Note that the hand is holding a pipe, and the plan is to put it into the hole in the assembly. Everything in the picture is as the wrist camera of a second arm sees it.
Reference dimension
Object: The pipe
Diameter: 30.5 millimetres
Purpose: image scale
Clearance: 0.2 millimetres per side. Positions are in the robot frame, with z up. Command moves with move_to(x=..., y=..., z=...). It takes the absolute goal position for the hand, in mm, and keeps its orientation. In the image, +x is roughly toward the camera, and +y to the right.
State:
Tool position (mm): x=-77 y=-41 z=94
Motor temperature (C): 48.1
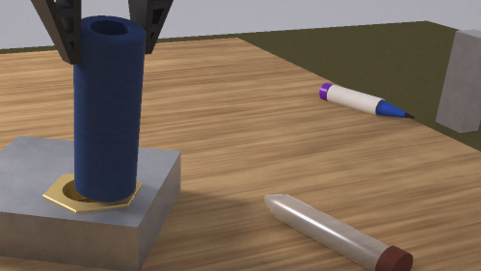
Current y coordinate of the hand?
-41

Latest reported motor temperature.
48.1 C
